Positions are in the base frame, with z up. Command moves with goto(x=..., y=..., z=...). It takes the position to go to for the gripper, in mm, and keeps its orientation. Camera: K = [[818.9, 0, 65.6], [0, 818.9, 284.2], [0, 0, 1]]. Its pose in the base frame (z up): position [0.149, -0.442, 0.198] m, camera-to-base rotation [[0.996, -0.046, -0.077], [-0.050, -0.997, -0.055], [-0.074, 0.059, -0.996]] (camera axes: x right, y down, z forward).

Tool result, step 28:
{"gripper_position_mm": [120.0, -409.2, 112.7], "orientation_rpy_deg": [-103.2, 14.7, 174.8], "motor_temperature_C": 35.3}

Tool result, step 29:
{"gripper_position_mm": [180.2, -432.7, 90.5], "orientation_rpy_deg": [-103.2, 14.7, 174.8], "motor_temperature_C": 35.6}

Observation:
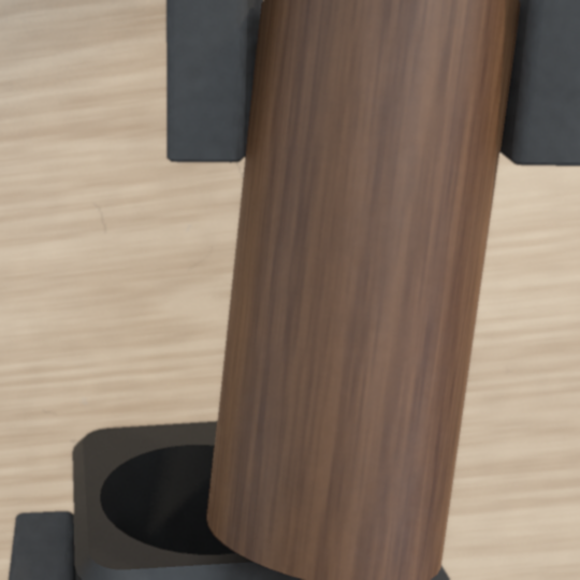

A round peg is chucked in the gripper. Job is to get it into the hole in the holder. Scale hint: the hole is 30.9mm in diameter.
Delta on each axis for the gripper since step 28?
[60.2, -23.5, -22.2]

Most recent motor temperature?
35.6 C

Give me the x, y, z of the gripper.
[180.2, -432.7, 90.5]
